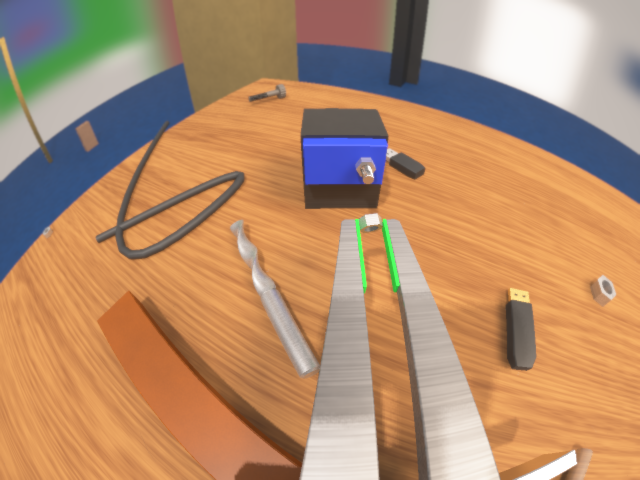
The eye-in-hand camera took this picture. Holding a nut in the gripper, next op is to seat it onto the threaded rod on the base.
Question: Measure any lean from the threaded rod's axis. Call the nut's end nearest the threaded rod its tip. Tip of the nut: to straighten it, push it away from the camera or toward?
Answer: Away

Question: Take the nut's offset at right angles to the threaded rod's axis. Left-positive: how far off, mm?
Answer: 3 mm

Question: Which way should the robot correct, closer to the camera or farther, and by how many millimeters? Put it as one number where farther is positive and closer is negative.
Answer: +2 mm

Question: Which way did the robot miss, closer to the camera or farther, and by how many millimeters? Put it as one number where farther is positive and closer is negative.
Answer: -2 mm
